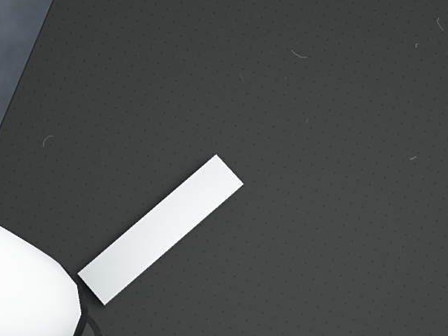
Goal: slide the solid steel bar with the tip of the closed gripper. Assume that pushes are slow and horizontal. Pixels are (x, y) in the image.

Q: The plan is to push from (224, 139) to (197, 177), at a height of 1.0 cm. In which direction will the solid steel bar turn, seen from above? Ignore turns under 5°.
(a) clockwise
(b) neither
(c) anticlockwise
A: b
